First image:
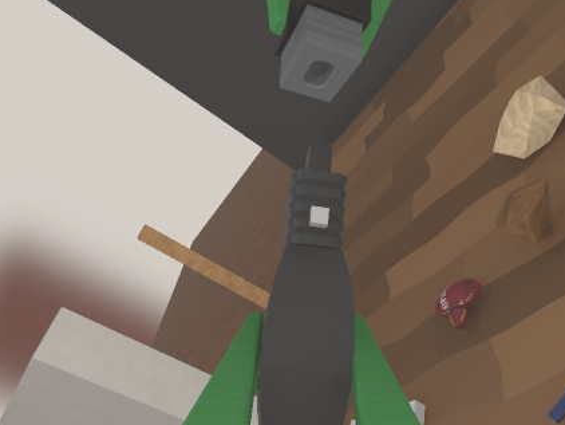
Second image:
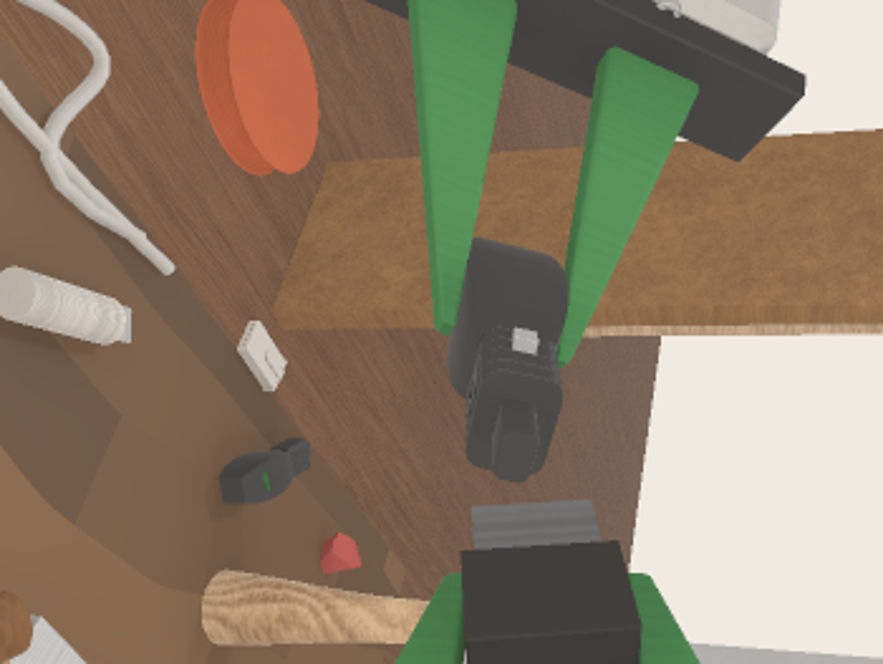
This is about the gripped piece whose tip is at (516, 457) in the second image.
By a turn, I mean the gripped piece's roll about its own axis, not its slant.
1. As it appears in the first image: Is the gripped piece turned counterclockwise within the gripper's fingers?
no
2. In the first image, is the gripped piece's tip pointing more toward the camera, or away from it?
away
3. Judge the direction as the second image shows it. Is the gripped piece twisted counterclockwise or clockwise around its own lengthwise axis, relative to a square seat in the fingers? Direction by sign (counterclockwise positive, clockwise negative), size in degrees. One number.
8
